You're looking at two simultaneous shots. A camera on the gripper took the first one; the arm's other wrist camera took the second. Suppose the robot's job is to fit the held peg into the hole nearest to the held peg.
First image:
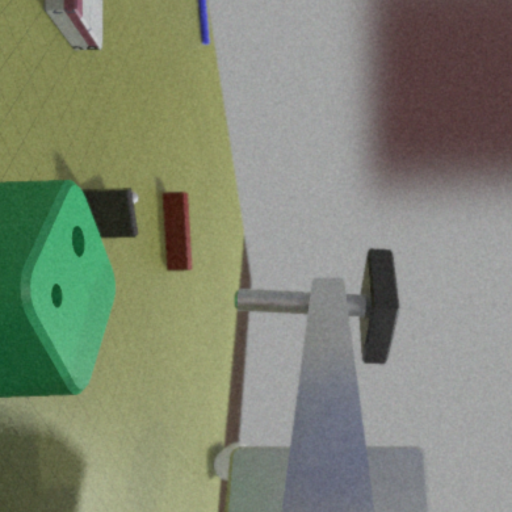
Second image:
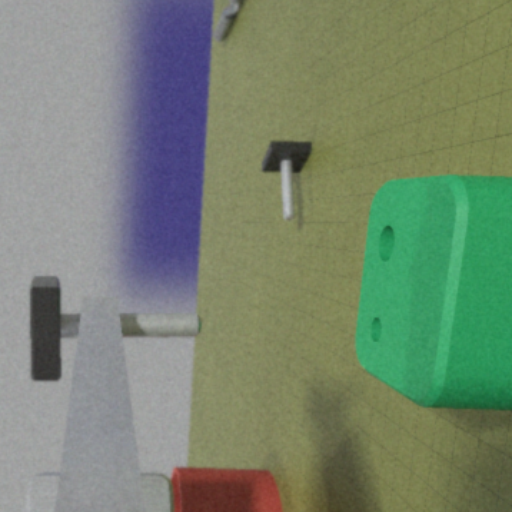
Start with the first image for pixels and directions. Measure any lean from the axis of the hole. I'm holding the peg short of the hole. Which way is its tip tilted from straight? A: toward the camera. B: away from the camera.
A
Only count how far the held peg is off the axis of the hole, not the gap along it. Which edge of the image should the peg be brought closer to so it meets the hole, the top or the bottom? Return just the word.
top
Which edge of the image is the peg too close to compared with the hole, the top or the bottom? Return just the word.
bottom
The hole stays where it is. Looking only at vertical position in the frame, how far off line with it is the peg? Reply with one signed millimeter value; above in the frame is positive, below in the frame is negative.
-1.7 mm
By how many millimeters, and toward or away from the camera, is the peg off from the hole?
2.2 mm away from the camera.
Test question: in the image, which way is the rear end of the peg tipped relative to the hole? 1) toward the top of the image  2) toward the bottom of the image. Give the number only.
2
